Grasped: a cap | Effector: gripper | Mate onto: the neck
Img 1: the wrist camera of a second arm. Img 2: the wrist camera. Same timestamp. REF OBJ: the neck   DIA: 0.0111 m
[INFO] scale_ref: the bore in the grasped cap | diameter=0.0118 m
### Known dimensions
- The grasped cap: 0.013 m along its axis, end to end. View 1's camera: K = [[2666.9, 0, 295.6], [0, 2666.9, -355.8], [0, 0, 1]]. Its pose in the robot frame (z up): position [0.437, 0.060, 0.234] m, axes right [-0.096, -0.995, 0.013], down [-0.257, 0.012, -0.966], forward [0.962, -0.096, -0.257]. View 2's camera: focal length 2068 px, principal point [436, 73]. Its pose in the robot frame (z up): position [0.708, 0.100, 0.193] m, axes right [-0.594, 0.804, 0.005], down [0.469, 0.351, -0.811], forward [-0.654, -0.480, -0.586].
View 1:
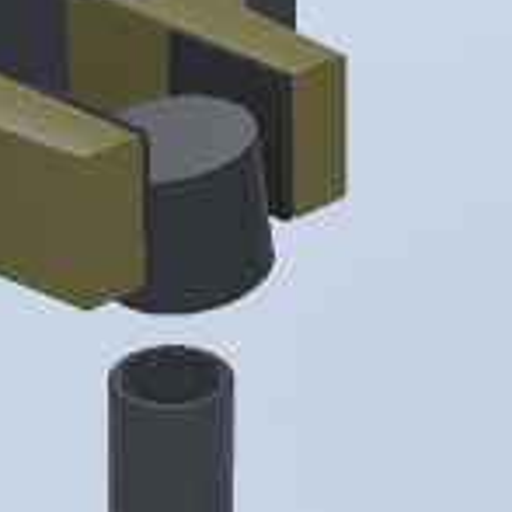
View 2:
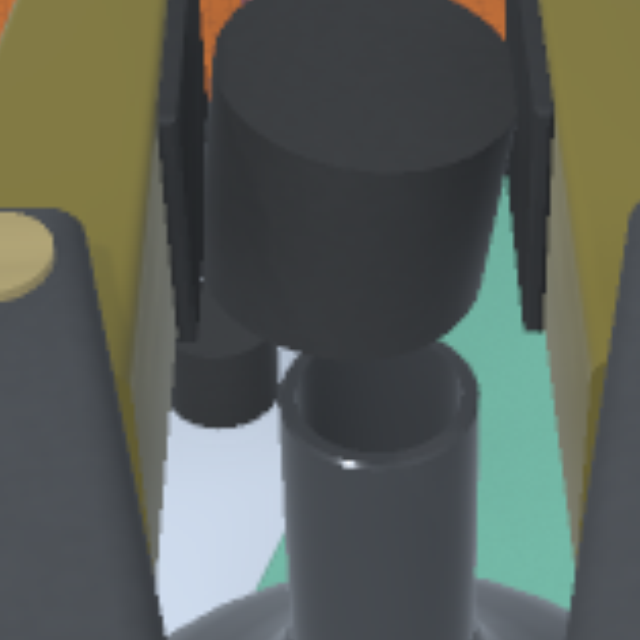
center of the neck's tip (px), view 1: [171, 376]
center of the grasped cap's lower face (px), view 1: [189, 269]
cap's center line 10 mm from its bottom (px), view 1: [173, 167]
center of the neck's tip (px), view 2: [378, 392]
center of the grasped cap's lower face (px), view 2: [339, 257]
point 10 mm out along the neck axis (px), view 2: [376, 253]
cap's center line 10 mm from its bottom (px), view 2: [362, 111]
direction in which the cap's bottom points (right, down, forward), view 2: [-0.14, 0.77, 0.62]
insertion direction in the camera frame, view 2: [0.00, 0.81, 0.59]
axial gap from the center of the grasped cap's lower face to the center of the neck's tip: 10 mm
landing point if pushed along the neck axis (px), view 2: [343, 390]
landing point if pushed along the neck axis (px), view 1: [189, 369]
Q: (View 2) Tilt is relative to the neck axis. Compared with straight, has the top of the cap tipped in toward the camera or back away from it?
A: It has tipped 4 degrees in toward the camera.
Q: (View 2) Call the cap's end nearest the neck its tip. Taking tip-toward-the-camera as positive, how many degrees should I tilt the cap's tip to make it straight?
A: 4 degrees
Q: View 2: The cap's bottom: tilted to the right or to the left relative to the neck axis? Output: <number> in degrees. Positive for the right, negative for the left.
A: -8
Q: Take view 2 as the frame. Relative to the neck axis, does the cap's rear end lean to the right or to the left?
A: right
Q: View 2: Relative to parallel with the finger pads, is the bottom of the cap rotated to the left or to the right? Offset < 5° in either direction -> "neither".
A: left
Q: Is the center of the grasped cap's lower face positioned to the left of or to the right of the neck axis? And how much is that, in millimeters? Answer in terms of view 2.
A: left, 2 mm
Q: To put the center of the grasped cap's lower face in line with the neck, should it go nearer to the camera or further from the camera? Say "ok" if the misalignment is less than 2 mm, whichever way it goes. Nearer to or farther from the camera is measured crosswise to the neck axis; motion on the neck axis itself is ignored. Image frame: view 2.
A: ok
